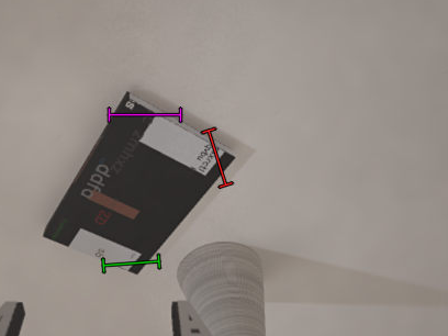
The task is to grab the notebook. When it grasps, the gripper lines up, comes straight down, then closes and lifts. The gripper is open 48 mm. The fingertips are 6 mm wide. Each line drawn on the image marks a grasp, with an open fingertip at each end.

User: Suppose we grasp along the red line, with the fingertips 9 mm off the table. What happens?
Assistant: It slips out as the fingers close.
